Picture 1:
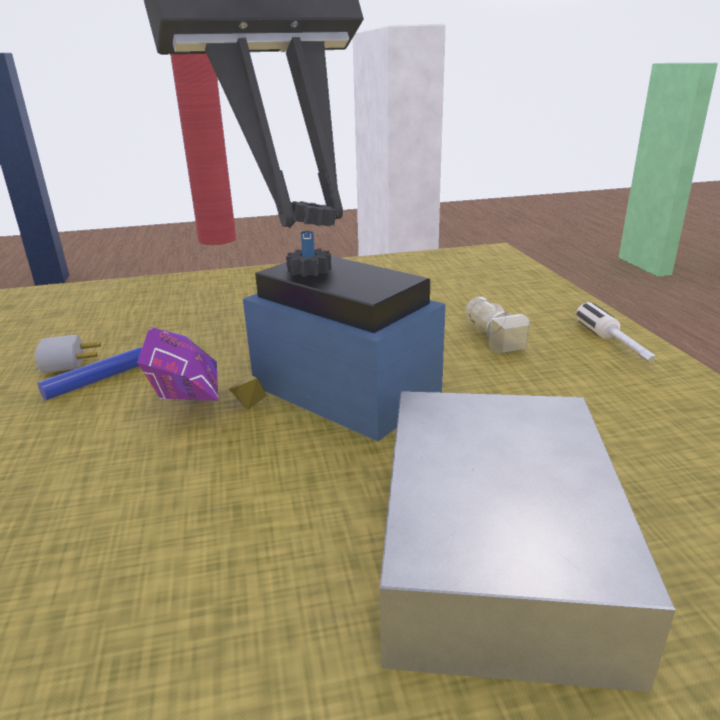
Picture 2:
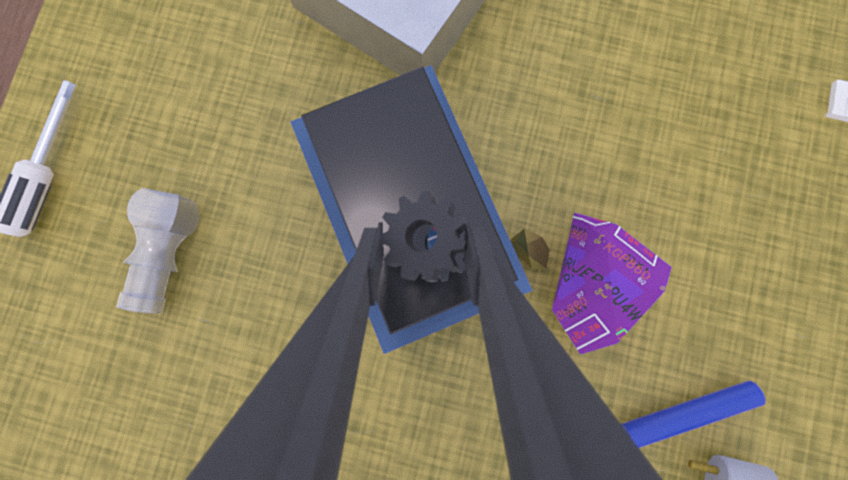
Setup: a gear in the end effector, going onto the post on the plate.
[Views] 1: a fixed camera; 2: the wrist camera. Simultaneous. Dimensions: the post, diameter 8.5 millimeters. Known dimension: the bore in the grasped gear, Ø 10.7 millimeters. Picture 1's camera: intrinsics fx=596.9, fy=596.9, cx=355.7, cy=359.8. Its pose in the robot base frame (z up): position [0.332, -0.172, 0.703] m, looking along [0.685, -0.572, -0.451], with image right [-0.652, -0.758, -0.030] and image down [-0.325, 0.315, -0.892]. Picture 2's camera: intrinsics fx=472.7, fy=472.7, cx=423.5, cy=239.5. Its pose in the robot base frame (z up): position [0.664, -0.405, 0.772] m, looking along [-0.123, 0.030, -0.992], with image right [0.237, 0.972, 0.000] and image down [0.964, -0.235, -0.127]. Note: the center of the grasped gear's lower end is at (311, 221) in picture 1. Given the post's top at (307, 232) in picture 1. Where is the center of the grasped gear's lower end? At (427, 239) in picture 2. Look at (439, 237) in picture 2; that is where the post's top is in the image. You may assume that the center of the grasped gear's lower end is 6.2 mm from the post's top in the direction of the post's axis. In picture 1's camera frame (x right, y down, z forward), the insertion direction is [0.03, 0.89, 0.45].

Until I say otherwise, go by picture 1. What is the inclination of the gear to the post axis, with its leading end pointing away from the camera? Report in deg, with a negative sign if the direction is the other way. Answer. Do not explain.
-5
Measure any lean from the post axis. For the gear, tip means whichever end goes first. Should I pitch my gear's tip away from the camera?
Yes.
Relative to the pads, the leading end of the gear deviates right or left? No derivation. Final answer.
Left
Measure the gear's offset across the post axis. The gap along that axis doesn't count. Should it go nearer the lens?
Yes
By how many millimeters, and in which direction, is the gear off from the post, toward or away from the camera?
3.0 mm away from the camera
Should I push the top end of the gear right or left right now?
Left
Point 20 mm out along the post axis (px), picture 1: (304, 201)
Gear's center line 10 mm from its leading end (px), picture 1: (314, 205)
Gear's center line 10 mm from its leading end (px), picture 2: (420, 235)
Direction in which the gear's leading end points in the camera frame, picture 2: [0.22, 0.13, 0.97]
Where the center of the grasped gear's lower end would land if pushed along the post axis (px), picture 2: (427, 241)
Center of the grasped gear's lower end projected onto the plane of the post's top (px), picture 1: (312, 230)
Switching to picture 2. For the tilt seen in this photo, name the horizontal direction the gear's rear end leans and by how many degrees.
Left, 13°
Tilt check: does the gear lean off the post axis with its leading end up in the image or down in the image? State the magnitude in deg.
0°
